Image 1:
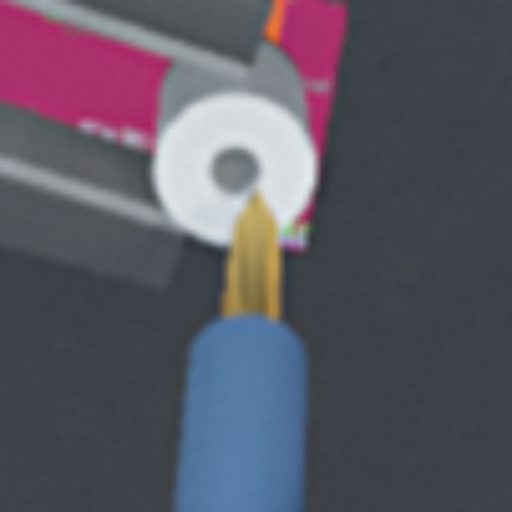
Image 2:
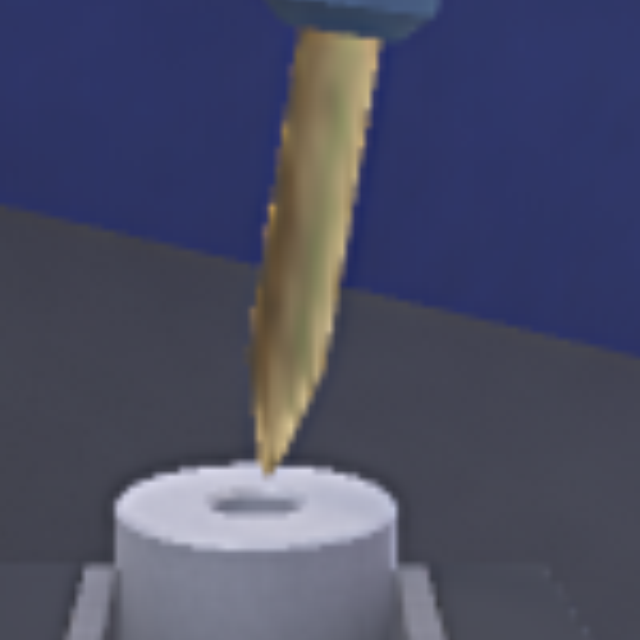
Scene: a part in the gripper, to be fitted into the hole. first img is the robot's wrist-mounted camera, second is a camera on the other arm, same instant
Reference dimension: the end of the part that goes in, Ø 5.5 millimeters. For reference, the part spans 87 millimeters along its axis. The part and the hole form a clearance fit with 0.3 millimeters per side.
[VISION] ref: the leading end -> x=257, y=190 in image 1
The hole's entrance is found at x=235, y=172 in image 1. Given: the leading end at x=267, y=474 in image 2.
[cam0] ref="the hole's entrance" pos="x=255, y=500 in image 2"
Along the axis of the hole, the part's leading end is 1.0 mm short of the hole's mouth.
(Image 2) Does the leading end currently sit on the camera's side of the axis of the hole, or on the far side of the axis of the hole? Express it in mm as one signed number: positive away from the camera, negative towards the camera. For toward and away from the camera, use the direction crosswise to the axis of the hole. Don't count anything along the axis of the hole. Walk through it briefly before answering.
Image 2: leading end at x=267, y=474, hole at x=255, y=500
Image 1: leading end at x=257, y=190, hole at x=235, y=172
Let g be the gap along the axis, d the offset away from image 2's camera, and s the offset to the right in image 2
s ≈ 0.8 mm
In image 2 it looks 1.9 mm out along the axis: 0.96 g + 0.29 d = 1.9
In image 1 it looks 2.7 mm across the axis (right is positive): 0.92 d - 0.39 s = 2.7
Solving: g = 1.0 mm, d = 3.3 mm
Answer: +3.3
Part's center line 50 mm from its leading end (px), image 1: x=241, y=473
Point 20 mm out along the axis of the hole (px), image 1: x=238, y=245
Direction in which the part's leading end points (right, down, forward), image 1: [0.04, -0.61, 0.79]
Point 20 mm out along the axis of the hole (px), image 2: x=255, y=211
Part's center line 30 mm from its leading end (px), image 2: x=338, y=46
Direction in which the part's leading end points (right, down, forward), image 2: [-0.16, 0.96, 0.23]
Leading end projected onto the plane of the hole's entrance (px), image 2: x=267, y=487
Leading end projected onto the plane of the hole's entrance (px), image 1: x=257, y=186

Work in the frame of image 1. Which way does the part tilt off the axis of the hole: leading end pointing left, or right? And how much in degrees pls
Right, 4°
